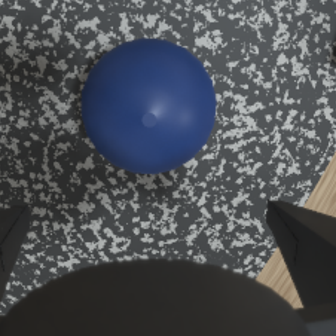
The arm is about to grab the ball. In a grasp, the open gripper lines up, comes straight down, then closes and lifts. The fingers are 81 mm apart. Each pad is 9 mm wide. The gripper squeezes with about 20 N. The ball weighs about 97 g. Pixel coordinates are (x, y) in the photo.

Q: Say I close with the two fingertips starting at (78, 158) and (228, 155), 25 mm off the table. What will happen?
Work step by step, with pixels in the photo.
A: Way in: clear.
The fingers overlap it by 31 mm from their tips.
They meet a corner or a slope.
That's too steep for friction to hold.
Answer: It slips out as the fingers close.
